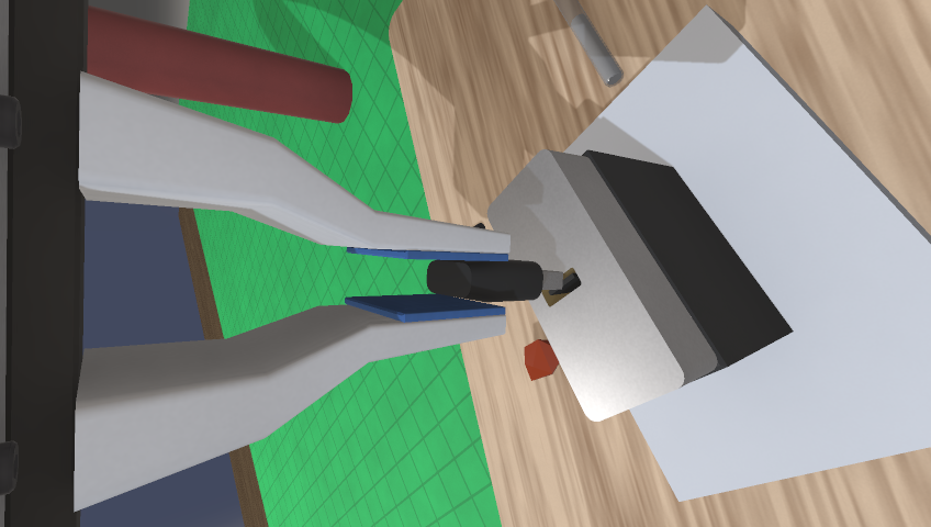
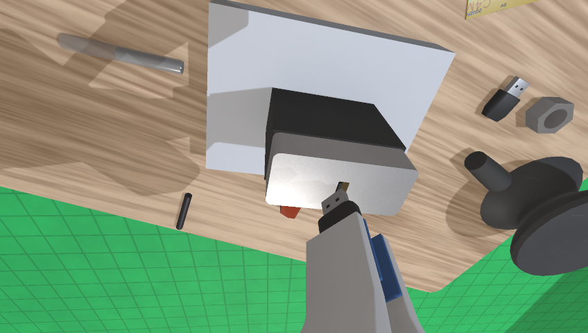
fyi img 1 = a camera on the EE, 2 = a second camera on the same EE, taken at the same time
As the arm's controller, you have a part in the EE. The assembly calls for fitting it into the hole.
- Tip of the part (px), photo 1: x=544, y=278
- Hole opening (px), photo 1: x=560, y=287
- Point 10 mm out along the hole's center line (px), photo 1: x=535, y=291
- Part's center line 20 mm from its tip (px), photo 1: x=491, y=278
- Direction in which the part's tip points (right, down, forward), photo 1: [0.74, 0.02, 0.67]
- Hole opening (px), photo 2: x=340, y=192
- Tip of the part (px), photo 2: x=333, y=197
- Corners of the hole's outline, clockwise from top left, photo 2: x=338, y=181, x=349, y=182, x=341, y=203, x=331, y=202
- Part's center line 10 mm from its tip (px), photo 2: x=337, y=212
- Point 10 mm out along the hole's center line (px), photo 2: x=345, y=207
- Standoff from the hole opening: 0.33 cm
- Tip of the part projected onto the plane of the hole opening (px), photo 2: x=332, y=193
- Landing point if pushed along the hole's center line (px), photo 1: x=552, y=277
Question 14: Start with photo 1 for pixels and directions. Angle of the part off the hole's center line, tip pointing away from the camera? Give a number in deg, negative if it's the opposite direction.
2
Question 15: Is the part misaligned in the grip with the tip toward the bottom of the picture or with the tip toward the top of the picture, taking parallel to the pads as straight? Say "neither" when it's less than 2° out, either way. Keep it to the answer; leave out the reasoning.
neither
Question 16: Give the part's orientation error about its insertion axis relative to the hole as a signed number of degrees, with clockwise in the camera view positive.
36°
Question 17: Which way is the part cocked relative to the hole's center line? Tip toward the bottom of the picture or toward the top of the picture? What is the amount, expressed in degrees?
Down, 4°
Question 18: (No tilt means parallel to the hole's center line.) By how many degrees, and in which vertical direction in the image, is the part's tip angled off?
4° down
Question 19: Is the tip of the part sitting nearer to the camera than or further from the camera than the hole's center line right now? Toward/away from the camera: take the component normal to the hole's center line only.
Further
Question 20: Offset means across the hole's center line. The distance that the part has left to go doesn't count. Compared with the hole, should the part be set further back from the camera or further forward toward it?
Further forward
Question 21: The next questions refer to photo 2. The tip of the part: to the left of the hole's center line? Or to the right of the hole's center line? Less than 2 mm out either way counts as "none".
Left
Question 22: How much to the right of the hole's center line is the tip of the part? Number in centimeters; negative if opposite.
-0.36
